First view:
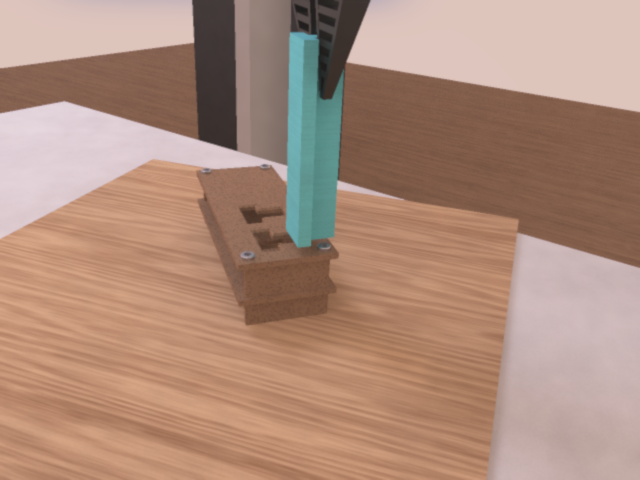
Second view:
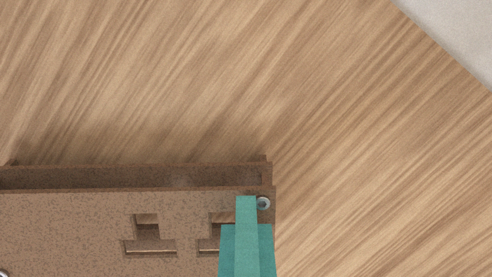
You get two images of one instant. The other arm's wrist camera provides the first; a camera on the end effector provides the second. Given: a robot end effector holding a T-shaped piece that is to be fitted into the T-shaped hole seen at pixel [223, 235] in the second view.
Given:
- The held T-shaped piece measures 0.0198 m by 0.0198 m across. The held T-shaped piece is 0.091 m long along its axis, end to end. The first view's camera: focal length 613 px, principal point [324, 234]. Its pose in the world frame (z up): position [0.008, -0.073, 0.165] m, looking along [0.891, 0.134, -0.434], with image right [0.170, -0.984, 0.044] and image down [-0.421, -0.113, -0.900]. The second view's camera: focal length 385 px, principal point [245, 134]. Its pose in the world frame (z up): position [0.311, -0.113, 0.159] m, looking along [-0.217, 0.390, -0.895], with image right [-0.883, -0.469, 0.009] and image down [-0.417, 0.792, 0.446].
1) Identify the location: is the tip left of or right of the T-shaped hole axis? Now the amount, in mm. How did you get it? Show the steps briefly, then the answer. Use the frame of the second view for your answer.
Tip at [246, 216], T-shaped hole at [223, 235]
Gap along the axis ≈ 4.3 mm
Pushed straight in, it lands at [246, 209]
Its miss has a component of 21.9 px right
Scale that way ≈ 2.45 px/mm
Offset = 21.9 / 2.45 = 8.9 mm
Answer: right, 8.9 mm
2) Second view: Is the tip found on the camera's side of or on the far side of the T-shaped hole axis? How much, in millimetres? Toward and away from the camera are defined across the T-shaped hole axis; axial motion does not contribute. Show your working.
The second view: tip at [246, 216], T-shaped hole at [223, 235]
The first view: tip at [311, 236], T-shaped hole at [280, 238]
Let g be the gap along the axis, d the offset away from the second view's camera, and s the offset to the right in the second view
s ≈ 8.9 mm
In the second view it looks -7.4 mm out along the axis: 0.66 g + 0.75 d - 0.03 s = -7.4
In the first view it looks 1.3 mm out along the axis: 0.9 g - 0.1 d - 0.43 s = 1.3
Solving: g = 4.2 mm, d = -13.2 mm
Answer: camera's side, 13.2 mm
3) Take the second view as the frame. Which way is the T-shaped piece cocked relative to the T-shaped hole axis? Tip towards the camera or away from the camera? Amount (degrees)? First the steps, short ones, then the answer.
If it were straight, the T-shaped piece would be seen about 39° from end-on
It's seen about 39° from end-on
Its back end leans 39 - 39 = 0°
Answer: 0°
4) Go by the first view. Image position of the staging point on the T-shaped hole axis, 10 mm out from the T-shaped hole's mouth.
[280, 219]
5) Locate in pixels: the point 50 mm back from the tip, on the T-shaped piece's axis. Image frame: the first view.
[315, 133]
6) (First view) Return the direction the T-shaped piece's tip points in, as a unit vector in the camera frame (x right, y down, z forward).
[-0.04, 0.90, 0.43]
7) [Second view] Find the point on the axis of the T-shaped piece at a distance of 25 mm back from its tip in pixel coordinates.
[246, 264]
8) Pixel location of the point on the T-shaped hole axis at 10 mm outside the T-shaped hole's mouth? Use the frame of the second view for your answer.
[222, 252]
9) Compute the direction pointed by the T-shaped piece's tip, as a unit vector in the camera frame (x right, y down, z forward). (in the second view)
[-0.01, -0.45, 0.89]
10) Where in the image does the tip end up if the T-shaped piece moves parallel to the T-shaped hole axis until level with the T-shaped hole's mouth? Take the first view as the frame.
[311, 244]
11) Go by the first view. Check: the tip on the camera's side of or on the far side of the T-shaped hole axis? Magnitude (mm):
camera's side, 5.3 mm
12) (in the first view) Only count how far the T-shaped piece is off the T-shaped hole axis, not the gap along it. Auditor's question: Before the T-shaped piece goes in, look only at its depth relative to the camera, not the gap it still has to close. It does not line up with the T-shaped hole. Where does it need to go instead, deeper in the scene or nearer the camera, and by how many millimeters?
Deeper in the scene, 5.3 mm
